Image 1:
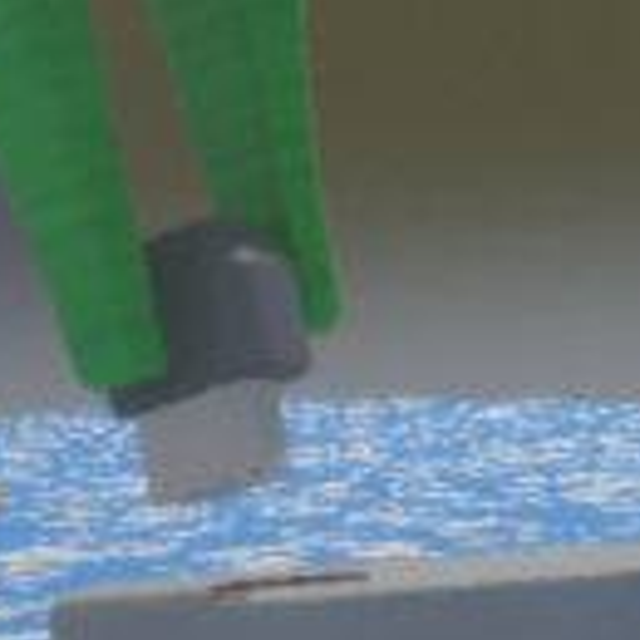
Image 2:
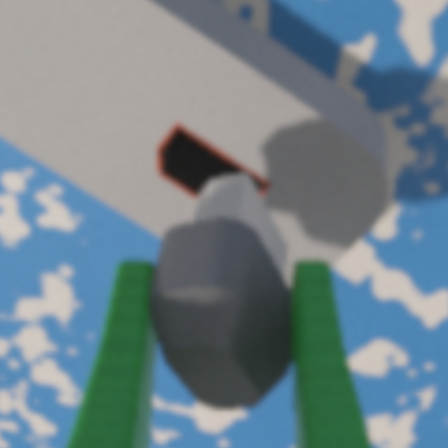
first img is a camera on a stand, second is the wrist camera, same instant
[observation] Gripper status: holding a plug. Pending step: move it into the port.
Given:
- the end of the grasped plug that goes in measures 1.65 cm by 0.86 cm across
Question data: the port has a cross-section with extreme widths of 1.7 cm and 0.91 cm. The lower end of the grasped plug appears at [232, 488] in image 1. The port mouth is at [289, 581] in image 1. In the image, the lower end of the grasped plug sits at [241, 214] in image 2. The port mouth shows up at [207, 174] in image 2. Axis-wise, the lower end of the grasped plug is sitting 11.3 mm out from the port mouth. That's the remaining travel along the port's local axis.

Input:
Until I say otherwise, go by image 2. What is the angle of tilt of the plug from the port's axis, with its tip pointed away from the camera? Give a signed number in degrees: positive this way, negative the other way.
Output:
-13
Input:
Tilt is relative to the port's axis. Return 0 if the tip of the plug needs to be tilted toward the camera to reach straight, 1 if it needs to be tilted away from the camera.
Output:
1
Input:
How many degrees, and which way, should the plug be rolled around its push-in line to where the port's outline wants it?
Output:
35° counterclockwise.
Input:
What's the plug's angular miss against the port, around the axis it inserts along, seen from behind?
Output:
35 degrees clockwise
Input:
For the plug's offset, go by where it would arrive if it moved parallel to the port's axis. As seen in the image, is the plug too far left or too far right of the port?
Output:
Too far right
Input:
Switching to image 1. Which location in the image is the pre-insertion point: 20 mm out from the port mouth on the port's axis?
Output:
[274, 402]
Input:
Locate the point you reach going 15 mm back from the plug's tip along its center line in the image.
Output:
[204, 355]
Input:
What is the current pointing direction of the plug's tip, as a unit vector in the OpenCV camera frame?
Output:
[0.20, 0.98, 0.00]
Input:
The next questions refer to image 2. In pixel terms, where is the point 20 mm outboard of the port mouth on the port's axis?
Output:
[184, 251]
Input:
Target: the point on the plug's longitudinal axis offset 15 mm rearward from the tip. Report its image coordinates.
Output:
[227, 297]
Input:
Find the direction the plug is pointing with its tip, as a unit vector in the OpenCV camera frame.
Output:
[0.13, -0.73, 0.67]
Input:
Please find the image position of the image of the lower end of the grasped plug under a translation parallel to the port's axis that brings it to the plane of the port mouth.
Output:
[250, 173]
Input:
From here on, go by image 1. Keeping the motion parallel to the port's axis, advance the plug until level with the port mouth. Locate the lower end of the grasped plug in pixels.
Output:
[240, 589]
